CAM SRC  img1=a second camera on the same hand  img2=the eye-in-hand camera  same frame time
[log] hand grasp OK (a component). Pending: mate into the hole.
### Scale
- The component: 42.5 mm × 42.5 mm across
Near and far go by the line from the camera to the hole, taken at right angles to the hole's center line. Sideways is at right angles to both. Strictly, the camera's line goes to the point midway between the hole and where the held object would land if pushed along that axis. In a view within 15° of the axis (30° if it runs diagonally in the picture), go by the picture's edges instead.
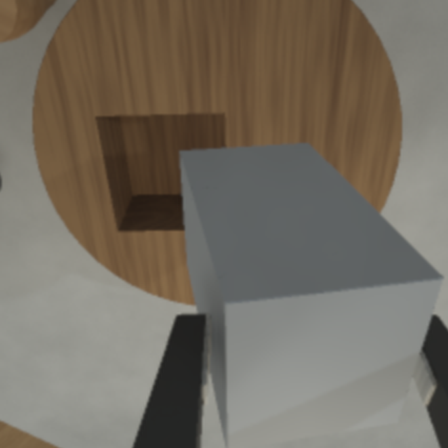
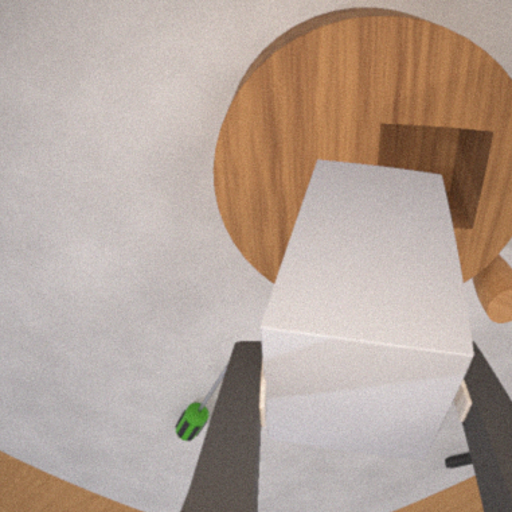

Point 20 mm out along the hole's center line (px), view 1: (160, 197)
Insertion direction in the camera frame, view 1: [0.00, -0.59, 0.81]
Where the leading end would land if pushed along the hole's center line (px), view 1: (242, 172)
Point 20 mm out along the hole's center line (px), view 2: (445, 202)
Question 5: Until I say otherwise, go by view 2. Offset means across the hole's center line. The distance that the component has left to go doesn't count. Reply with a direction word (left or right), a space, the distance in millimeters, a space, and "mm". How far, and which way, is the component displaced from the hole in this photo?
left 27.8 mm
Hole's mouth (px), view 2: (431, 179)
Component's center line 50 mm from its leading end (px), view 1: (283, 287)
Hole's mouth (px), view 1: (167, 177)
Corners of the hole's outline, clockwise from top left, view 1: (95, 116), (225, 112), (229, 229), (117, 231)
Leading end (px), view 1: (244, 207)
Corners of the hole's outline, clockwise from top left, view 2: (380, 123), (493, 131), (472, 228), (371, 226)
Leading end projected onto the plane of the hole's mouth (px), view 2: (361, 180)
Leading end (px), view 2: (373, 218)
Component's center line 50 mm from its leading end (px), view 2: (365, 311)
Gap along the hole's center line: 0.0320 m
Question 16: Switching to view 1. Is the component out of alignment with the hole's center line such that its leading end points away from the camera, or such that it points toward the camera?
Away
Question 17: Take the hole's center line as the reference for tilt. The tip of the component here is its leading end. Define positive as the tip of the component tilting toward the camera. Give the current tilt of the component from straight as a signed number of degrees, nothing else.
-2
